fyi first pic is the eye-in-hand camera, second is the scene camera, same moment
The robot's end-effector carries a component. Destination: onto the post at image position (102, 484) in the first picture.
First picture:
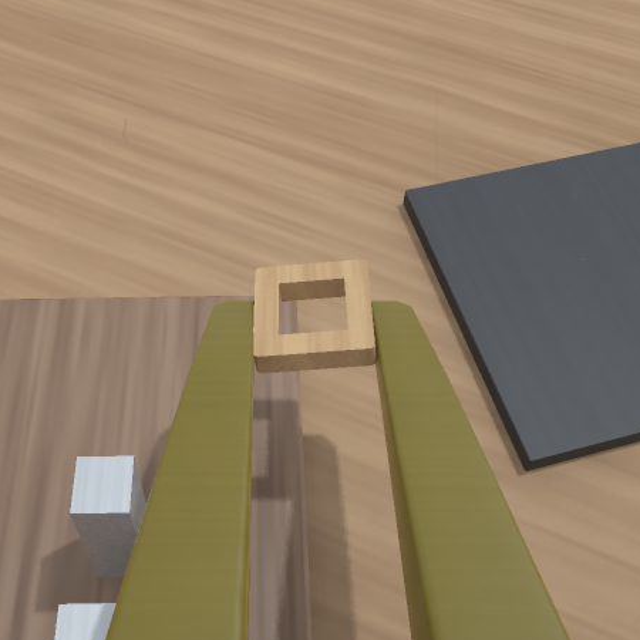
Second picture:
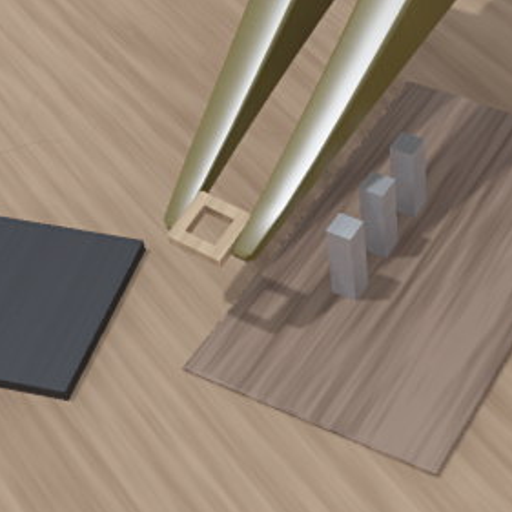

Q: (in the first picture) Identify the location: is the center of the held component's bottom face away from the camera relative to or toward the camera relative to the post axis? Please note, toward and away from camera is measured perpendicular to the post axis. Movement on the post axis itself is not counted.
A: away
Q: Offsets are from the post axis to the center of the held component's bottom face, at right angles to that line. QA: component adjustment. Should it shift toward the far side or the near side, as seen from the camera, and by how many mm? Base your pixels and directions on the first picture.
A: Near side, 20 mm
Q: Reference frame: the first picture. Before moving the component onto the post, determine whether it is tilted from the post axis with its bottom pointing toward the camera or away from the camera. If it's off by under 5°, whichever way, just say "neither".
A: toward
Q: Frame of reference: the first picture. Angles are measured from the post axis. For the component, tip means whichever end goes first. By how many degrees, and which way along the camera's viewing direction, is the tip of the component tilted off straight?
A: 10° toward the camera
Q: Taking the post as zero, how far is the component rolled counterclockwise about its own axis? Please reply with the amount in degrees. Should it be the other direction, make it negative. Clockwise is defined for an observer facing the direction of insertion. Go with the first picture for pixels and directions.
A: -1
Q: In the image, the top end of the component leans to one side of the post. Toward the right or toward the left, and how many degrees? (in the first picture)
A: Toward the left, 6°
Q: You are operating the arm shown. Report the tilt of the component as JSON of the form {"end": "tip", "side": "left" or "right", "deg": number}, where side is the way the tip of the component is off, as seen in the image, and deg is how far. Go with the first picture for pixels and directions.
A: {"end": "tip", "side": "right", "deg": 6}
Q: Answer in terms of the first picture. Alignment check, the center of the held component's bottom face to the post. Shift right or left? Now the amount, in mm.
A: left, 34 mm
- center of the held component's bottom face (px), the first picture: (314, 324)
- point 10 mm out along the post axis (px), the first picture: (92, 454)
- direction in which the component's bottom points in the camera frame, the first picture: [0.13, 0.76, 0.64]
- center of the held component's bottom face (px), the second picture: (211, 233)
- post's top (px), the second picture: (344, 226)
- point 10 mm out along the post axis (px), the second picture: (342, 202)
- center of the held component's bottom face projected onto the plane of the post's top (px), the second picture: (213, 243)
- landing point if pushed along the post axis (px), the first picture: (313, 338)
